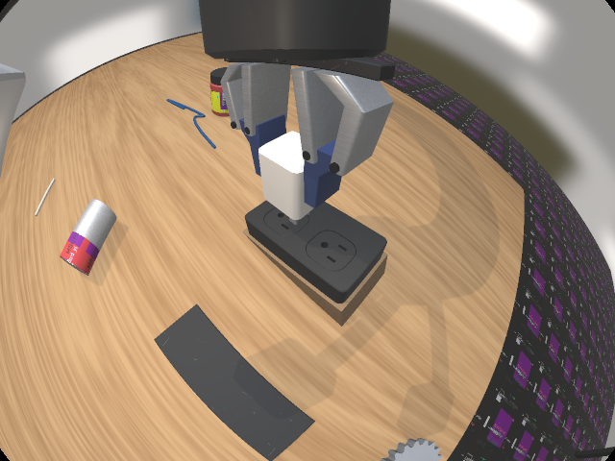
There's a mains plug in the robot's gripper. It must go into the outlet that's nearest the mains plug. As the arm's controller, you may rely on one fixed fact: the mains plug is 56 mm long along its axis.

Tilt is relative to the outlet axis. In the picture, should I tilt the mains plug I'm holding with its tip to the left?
No
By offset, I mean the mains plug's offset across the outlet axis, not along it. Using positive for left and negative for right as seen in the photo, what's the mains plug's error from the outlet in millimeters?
-6.1 mm
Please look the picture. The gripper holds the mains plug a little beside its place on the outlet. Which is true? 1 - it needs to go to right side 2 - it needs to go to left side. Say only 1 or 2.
2
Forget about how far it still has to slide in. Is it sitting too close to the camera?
Yes
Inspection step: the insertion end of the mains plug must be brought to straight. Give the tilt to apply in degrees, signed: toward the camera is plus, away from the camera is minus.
5°
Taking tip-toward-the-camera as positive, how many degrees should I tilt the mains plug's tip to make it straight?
5 degrees
